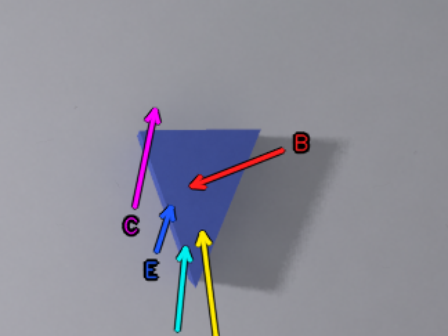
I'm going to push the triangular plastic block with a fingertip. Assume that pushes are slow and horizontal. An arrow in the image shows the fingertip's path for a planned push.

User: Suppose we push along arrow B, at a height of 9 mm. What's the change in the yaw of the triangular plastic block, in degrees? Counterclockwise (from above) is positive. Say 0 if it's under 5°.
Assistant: 21
